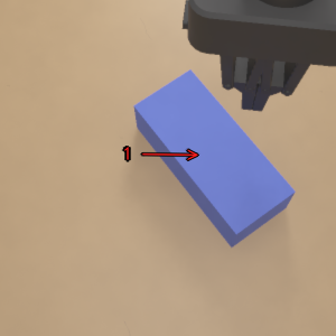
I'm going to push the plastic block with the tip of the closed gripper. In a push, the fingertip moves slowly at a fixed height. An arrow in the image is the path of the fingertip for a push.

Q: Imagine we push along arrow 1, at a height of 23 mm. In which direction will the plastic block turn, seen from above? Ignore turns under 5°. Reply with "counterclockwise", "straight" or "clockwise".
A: clockwise
